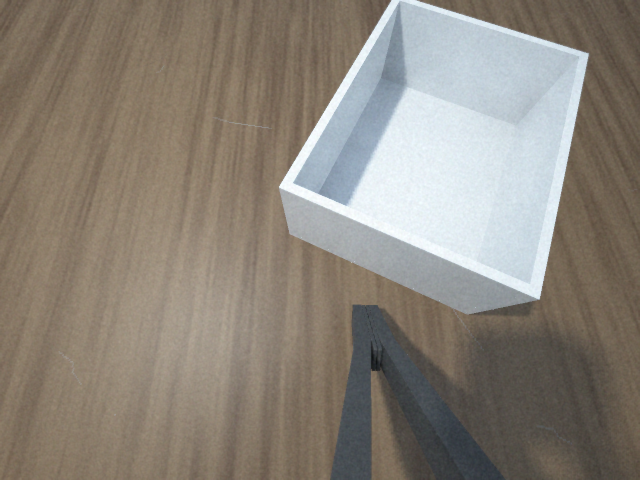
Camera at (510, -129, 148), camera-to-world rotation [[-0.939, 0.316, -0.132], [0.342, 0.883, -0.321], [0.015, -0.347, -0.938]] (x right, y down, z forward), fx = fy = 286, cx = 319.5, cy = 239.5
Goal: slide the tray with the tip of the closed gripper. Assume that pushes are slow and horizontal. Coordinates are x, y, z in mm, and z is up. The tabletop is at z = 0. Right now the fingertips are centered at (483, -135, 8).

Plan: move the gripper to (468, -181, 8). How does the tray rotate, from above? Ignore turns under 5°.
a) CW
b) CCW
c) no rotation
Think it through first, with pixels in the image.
The push goes from (364, 314) to (357, 220).
In the image, it goes mostly up.
The center of mass is at (425, 157). Projected to the push's height, it's at (419, 167).
The push's line passes left of the center of mass.
Pushing up, left of the center of mass, turns it clockwise.
Answer: a

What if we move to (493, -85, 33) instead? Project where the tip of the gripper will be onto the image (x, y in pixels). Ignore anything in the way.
(407, 458)

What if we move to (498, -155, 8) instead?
(320, 285)

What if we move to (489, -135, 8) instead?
(352, 318)

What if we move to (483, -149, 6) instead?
(352, 287)
